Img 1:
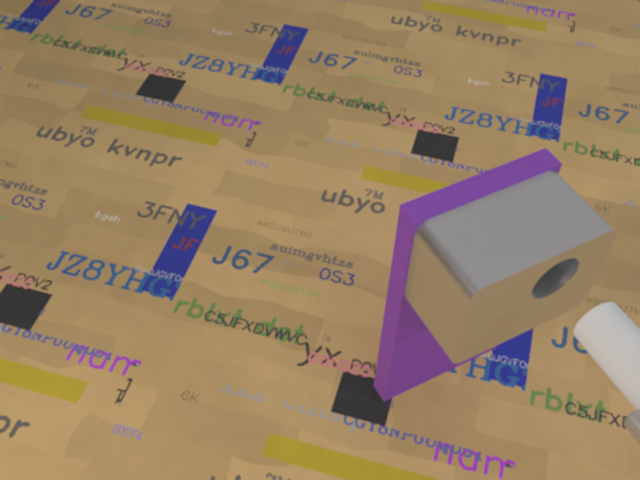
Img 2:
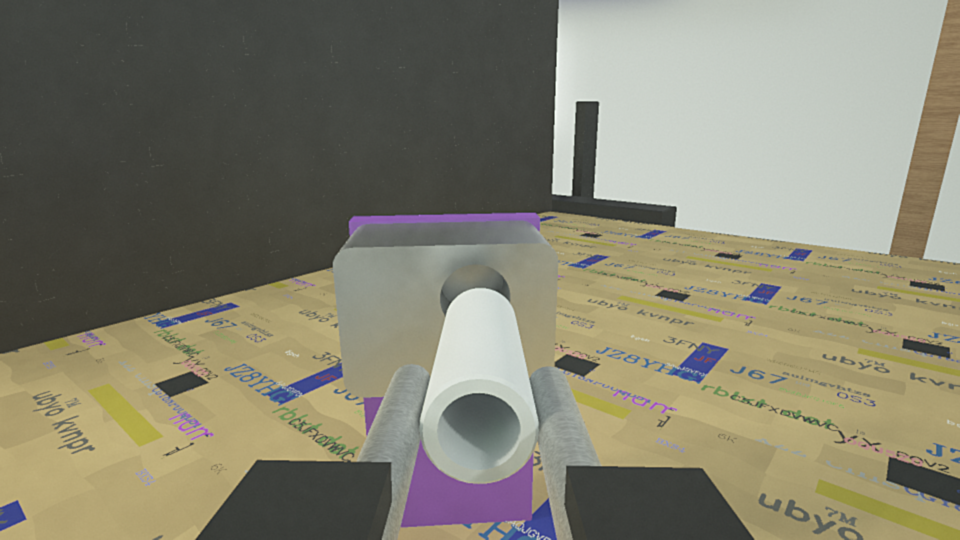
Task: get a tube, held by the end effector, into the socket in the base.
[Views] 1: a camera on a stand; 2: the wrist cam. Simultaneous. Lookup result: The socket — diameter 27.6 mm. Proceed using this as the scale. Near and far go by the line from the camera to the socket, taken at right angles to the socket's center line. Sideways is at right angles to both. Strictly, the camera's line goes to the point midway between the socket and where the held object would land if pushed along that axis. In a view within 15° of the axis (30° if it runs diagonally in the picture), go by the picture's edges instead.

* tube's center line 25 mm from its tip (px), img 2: (480, 348)
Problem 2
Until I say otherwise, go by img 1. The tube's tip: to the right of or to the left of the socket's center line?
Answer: right
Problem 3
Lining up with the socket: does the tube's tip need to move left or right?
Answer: left
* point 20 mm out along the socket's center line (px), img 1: (582, 309)
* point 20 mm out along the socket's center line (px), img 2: (479, 317)
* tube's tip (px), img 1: (595, 320)
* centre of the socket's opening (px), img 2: (475, 298)
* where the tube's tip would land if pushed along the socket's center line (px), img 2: (475, 294)
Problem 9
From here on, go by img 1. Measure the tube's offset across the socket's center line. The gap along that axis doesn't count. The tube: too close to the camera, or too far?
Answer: Too close
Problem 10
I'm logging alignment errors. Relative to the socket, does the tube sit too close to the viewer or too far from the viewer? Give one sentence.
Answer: It sits too close to the viewer.
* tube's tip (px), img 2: (480, 322)
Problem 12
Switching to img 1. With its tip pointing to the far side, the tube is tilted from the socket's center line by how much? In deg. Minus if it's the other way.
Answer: +7
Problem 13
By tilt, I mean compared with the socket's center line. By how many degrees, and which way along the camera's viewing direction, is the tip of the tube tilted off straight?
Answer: 7° away from the camera
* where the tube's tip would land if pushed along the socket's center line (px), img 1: (556, 276)
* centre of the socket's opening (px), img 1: (555, 278)
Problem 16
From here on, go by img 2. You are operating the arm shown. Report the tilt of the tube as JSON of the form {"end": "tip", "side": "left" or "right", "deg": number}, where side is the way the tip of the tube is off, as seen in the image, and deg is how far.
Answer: {"end": "tip", "side": "right", "deg": 3}
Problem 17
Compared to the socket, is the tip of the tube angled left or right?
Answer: Right.
